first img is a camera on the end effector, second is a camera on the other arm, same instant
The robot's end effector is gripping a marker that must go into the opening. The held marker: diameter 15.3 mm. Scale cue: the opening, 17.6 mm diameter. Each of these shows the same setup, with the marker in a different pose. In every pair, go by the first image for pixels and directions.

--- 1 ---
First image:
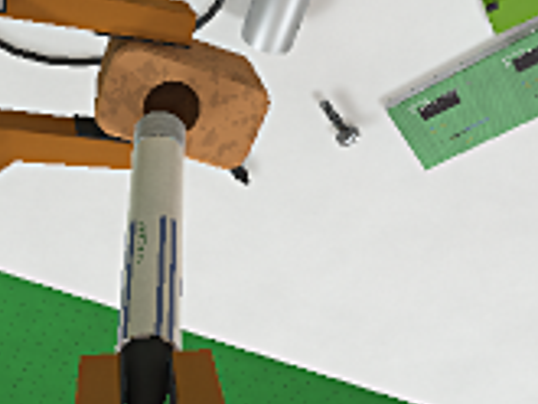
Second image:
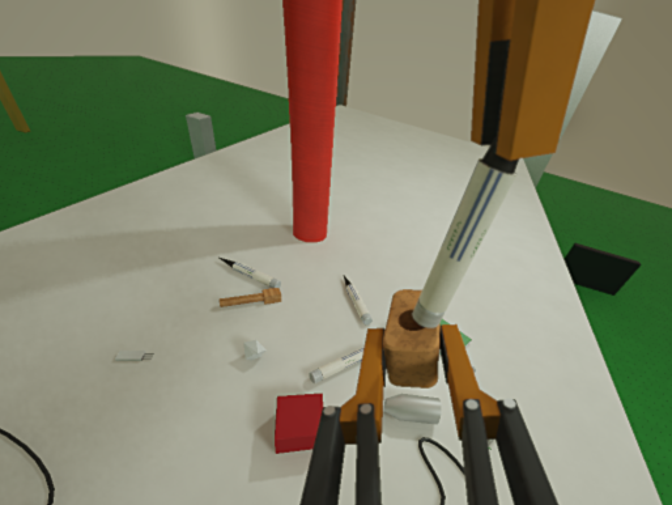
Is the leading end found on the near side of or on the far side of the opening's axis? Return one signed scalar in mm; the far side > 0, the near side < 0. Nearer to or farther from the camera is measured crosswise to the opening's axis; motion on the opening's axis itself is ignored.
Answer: +5

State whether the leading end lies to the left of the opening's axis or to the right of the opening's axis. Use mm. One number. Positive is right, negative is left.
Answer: -5
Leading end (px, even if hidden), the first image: [160, 129]
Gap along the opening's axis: 2 mm

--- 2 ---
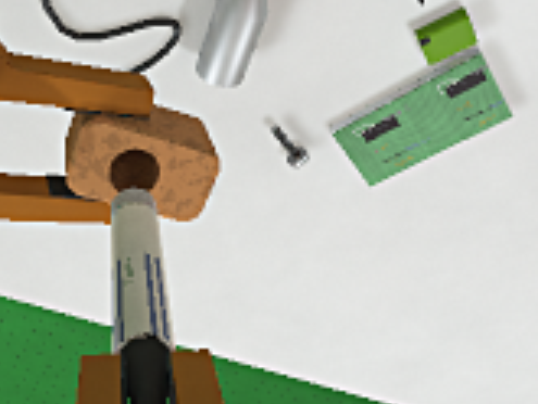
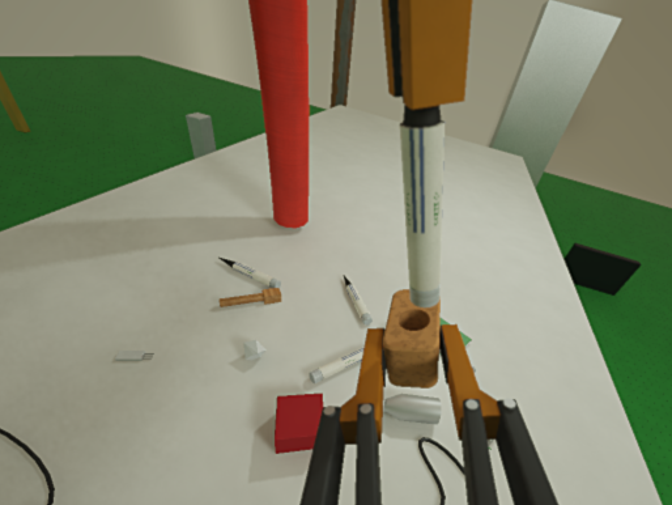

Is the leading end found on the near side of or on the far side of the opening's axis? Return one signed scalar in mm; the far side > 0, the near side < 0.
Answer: +6

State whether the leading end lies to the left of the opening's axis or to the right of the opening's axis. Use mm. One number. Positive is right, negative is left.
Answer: -2
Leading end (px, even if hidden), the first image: [133, 207]
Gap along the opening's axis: 14 mm
